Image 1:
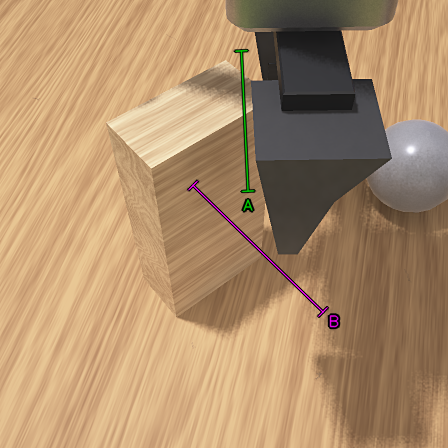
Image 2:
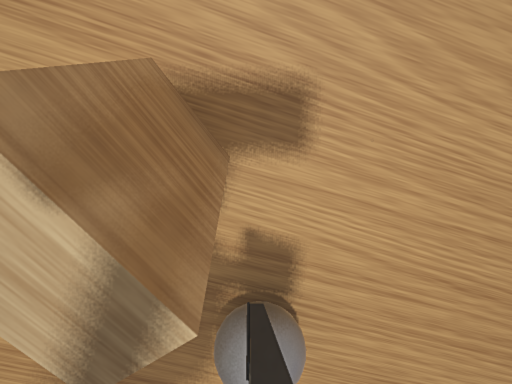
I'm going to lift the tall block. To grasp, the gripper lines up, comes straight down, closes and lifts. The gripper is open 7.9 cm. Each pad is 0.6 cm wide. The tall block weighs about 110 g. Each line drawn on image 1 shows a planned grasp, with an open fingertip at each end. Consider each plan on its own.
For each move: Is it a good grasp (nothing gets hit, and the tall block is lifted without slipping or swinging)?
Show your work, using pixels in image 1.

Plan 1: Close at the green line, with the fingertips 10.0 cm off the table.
Open fingertips: (241, 50) and (248, 191)
Way in: clear.
The fingers overlap it by 1.1 cm from their tips.
They meet a corner or a slope.
That's too steep for friction to hold.
Answer: No.

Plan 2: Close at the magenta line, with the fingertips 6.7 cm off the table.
Open fingertips: (193, 185) and (322, 311)
Way in: a finger hits the tall block at (192, 105).
Answer: No.
